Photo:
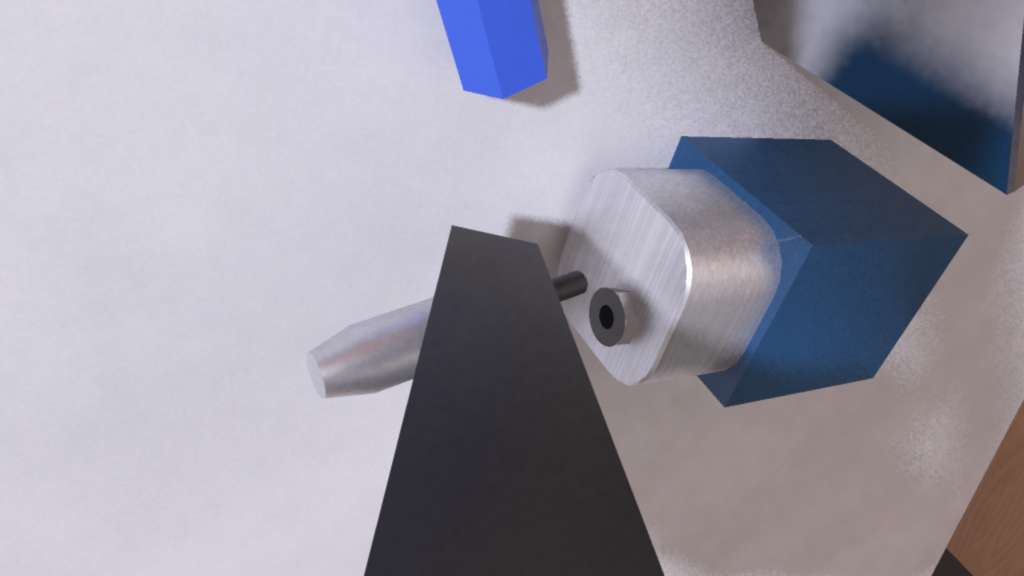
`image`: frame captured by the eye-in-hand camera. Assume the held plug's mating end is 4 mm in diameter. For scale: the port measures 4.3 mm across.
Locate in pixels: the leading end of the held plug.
(582, 280)
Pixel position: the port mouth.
(606, 317)
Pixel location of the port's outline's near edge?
(614, 316)
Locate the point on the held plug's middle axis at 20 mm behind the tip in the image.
(478, 318)
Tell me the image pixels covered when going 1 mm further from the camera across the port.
3.5
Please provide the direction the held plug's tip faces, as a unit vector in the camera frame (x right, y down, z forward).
[0.84, -0.29, 0.46]
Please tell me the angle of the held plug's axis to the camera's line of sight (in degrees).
58
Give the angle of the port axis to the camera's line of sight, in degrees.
54
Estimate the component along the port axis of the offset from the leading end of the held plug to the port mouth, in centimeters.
0.6
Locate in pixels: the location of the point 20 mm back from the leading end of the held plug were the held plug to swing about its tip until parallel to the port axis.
(474, 290)
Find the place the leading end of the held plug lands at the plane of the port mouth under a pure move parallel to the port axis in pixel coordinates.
(613, 278)
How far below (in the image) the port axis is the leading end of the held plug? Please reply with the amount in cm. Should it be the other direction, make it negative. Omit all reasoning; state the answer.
-0.6
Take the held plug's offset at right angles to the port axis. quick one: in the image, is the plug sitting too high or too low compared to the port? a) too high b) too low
a
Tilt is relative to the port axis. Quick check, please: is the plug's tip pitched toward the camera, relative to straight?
Yes
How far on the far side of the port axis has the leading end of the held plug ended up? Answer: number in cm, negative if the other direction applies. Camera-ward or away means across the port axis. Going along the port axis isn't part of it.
-0.3
